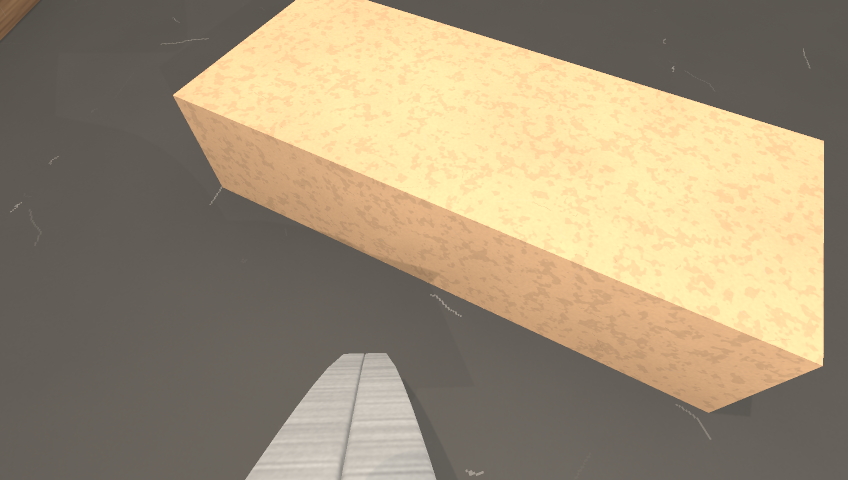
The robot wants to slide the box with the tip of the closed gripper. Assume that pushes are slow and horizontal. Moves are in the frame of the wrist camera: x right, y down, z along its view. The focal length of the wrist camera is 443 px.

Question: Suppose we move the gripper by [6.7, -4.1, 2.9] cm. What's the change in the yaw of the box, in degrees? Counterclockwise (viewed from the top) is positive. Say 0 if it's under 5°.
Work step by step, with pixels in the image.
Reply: The push goes from [366, 378] to [599, 213].
In the image, it goes mostly right.
The center of mass is at [483, 167]. Projected to the push's height, it's at [480, 180].
The push's line passes below the center of mass.
Pushing right, below the center of mass, turns it counterclockwise.
Answer: 29

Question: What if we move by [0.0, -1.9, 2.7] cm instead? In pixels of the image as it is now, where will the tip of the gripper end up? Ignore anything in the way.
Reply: [378, 287]

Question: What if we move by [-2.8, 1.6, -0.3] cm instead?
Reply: [243, 451]

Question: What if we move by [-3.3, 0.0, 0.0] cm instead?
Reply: [227, 378]

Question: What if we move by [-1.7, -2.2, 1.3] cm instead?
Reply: [308, 278]

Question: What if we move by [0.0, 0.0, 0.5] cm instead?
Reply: [369, 371]

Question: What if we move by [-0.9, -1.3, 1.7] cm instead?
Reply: [341, 310]
